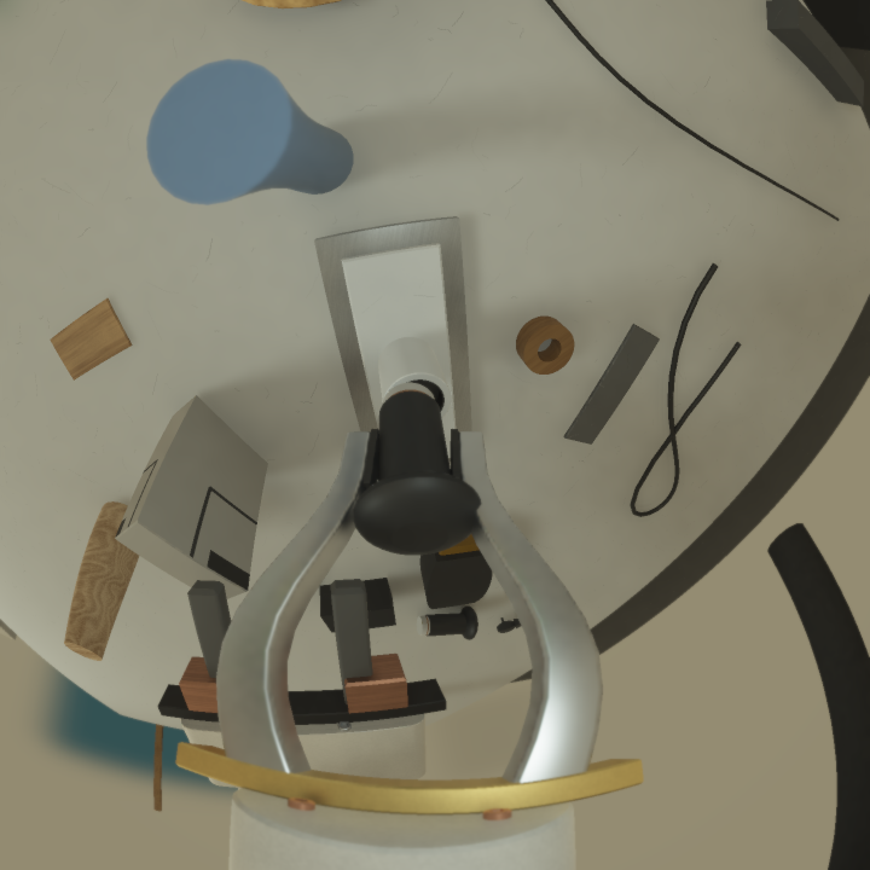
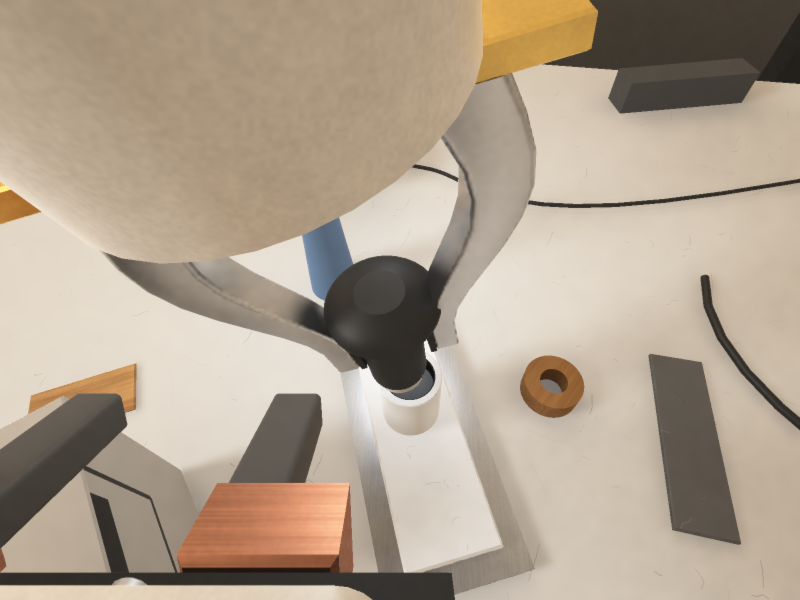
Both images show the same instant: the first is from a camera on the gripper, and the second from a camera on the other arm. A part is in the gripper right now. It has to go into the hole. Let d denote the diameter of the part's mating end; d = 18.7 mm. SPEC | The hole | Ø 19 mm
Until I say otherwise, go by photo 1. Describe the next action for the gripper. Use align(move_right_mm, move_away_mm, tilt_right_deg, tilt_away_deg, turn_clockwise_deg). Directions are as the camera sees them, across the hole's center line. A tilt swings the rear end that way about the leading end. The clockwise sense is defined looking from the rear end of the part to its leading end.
align(3.1, 2.4, 5, -3, 0)
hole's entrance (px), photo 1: (417, 403)
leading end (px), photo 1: (408, 402)
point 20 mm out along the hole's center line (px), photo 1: (426, 437)
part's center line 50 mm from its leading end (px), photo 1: (418, 518)
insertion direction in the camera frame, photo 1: [-0.18, -0.62, 0.76]
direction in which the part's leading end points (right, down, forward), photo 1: [-0.10, -0.68, 0.73]
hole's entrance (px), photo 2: (409, 375)
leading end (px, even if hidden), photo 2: (400, 370)
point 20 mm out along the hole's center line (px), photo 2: (408, 350)
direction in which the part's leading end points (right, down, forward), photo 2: [0.11, 0.53, 0.84]
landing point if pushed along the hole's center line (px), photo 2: (400, 373)
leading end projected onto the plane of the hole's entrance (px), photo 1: (408, 399)

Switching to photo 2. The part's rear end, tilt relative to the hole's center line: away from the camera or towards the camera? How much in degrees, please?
towards, 4°

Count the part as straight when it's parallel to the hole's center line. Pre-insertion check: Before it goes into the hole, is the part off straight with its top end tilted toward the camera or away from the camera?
Its top end is tilted 4° toward the camera.
